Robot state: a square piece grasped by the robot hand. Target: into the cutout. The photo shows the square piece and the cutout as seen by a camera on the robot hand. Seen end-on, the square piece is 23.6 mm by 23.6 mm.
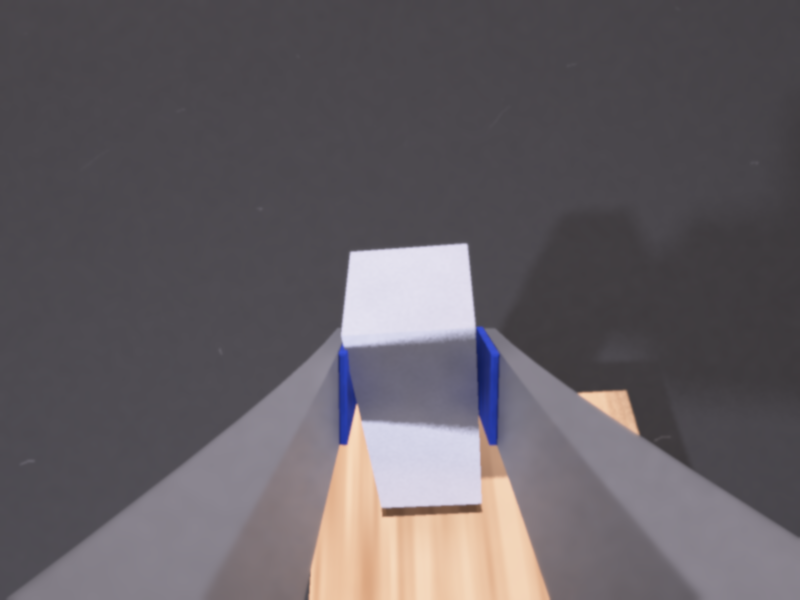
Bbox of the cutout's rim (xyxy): [380, 423, 482, 517]
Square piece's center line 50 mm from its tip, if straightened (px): (427,340)
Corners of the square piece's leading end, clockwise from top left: (384,425), (474,421), (481,503), (381,507)
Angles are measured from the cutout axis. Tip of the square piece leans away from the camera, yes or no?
No
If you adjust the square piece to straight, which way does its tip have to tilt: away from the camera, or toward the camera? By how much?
Away from the camera, 7 degrees
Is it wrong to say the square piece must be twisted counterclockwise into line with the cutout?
No
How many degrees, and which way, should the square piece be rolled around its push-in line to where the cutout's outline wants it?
2° counterclockwise.
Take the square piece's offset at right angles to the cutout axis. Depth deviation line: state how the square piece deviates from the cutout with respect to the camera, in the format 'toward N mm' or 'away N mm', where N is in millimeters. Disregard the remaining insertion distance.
toward 3.5 mm
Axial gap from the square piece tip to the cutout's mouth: 10.1 mm
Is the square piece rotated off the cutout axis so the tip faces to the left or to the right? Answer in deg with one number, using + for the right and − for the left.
3
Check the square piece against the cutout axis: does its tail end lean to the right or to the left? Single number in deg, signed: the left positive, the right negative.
3
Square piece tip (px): (430,462)
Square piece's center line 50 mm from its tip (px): (412,319)
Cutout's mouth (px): (429,468)
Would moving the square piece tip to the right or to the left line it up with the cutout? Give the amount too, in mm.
Left, 0.3 mm
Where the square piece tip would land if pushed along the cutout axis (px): (430,480)
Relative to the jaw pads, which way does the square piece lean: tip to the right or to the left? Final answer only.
Right
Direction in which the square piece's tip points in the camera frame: [0.10, 0.73, 0.68]
